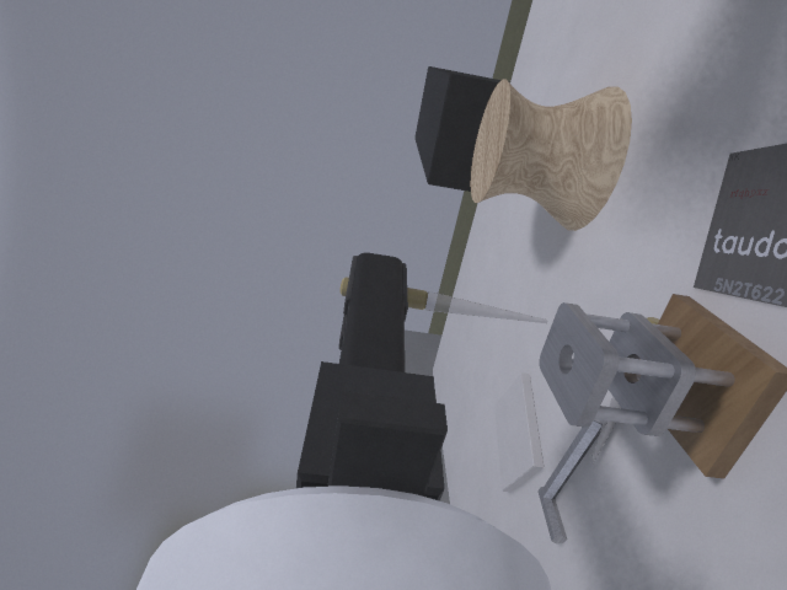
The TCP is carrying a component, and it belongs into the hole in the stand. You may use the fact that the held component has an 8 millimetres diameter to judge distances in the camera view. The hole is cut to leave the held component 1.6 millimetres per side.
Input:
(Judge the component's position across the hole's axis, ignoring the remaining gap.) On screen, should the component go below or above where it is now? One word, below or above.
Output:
below

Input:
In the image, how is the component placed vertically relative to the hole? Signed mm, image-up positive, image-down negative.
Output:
+13.4 mm

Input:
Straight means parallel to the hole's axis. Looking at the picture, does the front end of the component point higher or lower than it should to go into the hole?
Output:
lower

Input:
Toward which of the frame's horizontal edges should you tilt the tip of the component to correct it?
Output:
Toward the top edge

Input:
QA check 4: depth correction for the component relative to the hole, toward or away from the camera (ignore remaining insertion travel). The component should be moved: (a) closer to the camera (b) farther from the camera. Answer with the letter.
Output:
a

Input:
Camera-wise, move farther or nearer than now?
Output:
Nearer

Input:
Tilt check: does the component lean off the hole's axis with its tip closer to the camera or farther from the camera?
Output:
closer

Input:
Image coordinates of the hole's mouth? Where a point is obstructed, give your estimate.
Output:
(566, 359)

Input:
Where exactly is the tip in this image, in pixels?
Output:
(546, 321)

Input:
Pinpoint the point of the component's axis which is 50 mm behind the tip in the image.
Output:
(423, 300)

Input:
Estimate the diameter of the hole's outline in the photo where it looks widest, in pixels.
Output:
30 px

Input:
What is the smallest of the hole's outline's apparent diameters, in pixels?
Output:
15 px

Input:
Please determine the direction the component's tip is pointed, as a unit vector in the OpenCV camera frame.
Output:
[0.98, 0.17, -0.06]

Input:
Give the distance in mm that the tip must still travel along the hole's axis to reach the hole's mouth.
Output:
4.6 mm

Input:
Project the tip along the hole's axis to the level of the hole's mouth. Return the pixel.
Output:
(557, 323)

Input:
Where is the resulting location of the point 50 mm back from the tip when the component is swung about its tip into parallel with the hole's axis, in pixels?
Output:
(424, 303)

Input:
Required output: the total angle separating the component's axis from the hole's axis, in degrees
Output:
8 degrees
